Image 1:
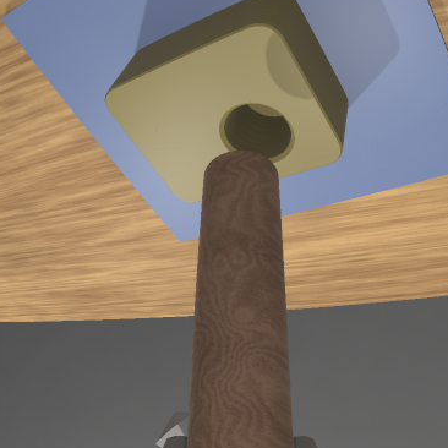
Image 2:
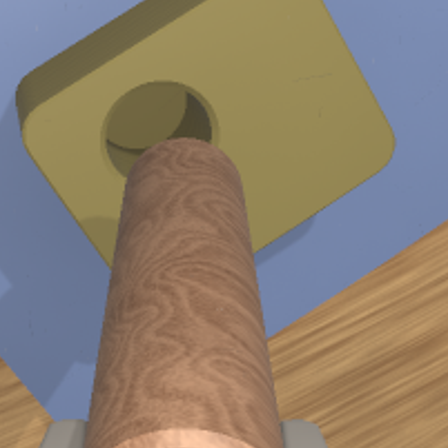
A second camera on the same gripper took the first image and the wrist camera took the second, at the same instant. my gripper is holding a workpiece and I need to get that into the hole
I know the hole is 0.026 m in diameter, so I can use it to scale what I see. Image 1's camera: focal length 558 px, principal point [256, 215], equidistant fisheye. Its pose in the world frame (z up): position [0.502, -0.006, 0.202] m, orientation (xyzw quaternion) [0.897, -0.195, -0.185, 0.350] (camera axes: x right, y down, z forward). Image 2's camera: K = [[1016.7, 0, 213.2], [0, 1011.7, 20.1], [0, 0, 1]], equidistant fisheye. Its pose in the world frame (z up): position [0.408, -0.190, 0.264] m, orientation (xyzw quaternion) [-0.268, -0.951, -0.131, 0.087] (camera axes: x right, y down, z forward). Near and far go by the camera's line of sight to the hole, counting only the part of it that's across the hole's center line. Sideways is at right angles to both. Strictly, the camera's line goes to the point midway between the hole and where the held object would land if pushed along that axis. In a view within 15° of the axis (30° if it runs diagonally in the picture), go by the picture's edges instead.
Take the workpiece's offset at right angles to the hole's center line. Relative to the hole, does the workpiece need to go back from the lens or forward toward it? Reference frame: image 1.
Back from the lens, 2.8 mm.
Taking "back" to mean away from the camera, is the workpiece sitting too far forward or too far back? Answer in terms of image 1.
too far forward
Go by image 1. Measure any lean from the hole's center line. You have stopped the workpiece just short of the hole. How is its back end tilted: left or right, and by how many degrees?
Right, 12°
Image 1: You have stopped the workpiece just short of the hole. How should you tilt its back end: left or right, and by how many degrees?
Left, 12°
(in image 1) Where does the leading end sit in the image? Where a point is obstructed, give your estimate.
[241, 175]
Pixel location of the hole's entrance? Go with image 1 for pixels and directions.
[256, 134]
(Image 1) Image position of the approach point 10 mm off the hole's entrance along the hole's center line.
[251, 151]
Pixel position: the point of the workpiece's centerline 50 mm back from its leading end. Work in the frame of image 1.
[240, 298]
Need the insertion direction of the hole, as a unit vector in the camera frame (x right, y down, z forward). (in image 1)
[0.19, -0.70, 0.69]
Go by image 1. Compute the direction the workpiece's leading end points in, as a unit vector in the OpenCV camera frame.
[-0.01, -0.73, 0.68]
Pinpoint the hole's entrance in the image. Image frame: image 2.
[160, 139]
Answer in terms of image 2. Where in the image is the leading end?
[183, 191]
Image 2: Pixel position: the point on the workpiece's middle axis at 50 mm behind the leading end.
[183, 293]
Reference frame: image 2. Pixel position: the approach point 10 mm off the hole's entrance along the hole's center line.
[168, 152]
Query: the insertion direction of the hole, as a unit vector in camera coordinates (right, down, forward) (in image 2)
[-0.24, -0.20, 0.95]
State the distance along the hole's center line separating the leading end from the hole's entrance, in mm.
27.2 mm
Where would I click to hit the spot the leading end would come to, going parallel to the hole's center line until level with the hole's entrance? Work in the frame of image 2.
[160, 150]
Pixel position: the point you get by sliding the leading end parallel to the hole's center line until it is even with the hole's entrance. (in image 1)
[256, 128]
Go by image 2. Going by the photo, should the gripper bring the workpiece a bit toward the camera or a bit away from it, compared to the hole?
A bit toward the camera, 2.5 mm.
